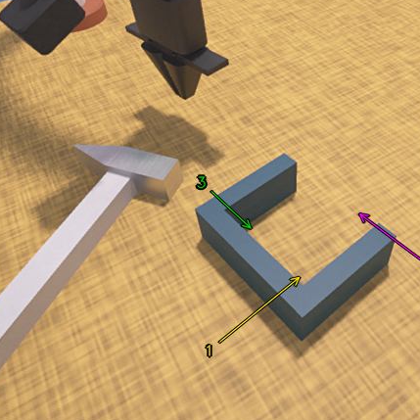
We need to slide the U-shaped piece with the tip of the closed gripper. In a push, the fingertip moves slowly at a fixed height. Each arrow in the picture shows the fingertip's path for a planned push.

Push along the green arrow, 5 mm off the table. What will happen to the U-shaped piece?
It slides along with almost no turn.
